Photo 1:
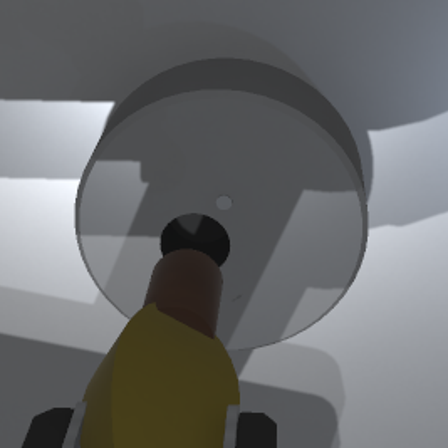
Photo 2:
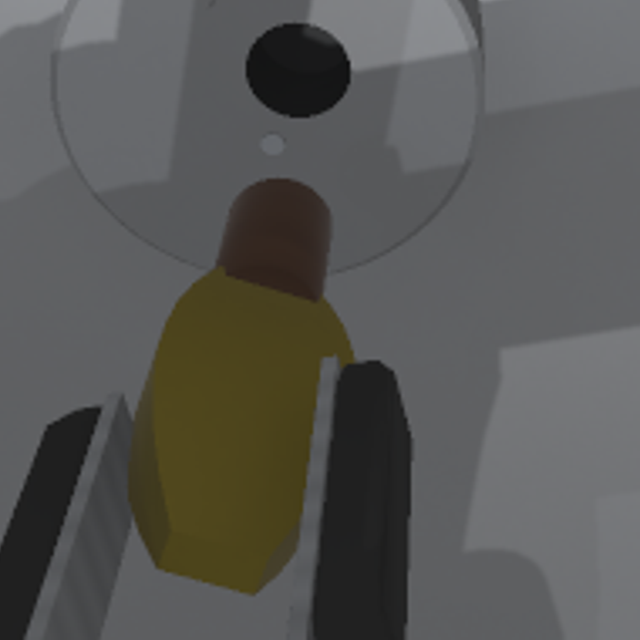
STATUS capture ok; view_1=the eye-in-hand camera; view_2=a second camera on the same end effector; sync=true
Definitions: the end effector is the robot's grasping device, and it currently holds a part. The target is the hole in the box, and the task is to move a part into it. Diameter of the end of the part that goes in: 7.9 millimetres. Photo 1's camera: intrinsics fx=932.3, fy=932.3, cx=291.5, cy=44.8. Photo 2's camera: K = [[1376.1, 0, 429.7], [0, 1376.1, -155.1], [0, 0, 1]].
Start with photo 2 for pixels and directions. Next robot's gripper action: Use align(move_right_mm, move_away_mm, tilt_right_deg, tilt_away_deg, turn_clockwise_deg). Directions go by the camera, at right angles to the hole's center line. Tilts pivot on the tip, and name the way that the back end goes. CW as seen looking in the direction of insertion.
align(-1.1, -4.6, 0, 0, 0)
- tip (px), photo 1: (187, 278)
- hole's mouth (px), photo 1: (195, 244)
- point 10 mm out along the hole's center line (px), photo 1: (185, 288)
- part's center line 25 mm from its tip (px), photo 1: (153, 440)
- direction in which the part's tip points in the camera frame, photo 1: [0.01, -0.31, 0.95]
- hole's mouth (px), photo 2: (298, 70)
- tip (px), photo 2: (280, 221)
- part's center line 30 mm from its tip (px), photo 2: (218, 534)
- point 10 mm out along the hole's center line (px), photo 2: (285, 130)
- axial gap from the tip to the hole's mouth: 15.2 mm
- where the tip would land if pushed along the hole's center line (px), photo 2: (300, 120)
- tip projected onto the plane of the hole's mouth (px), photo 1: (201, 212)
